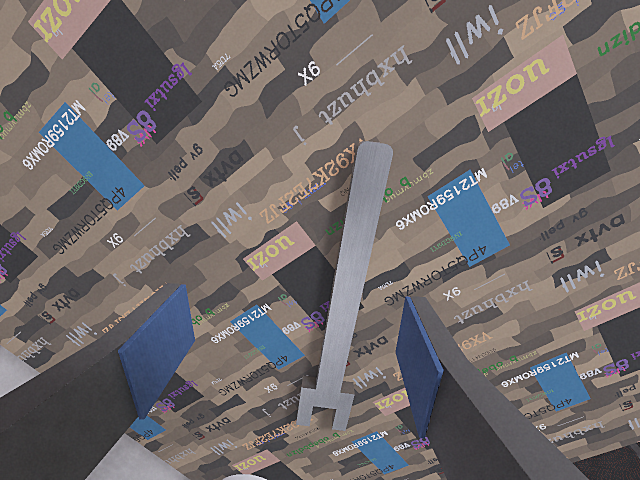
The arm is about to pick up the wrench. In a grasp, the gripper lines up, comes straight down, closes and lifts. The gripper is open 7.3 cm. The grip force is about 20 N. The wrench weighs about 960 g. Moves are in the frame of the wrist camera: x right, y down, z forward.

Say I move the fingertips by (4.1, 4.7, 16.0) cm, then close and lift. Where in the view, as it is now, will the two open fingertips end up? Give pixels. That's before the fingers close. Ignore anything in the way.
(315, 318) and (394, 322)

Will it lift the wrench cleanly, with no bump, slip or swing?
Yes.

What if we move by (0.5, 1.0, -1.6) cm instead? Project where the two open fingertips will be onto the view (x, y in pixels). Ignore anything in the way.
(183, 361) and (433, 376)

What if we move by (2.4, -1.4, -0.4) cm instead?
(255, 276) and (475, 287)
